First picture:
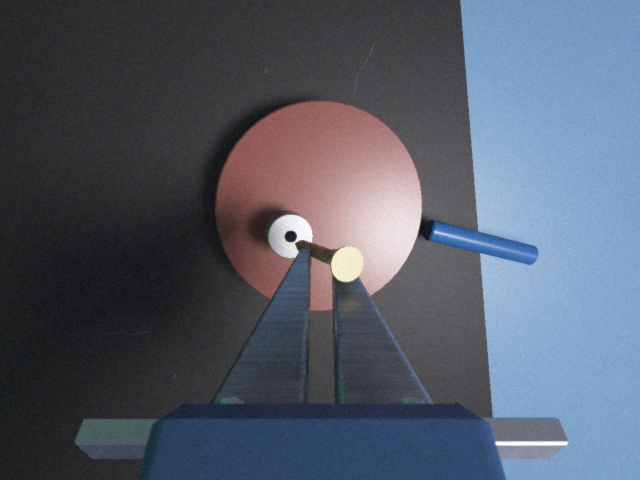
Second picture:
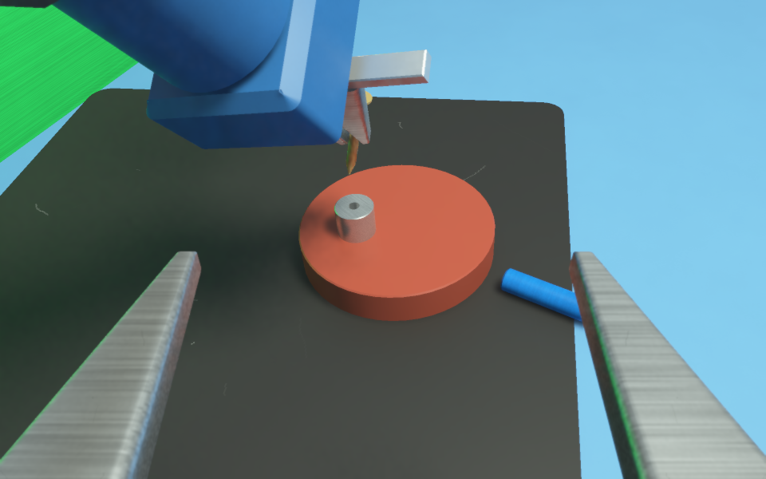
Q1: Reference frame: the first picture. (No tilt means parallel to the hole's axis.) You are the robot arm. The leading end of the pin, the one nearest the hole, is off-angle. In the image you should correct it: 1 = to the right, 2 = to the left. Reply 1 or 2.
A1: 1

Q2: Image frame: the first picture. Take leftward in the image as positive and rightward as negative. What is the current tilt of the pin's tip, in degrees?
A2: 12°
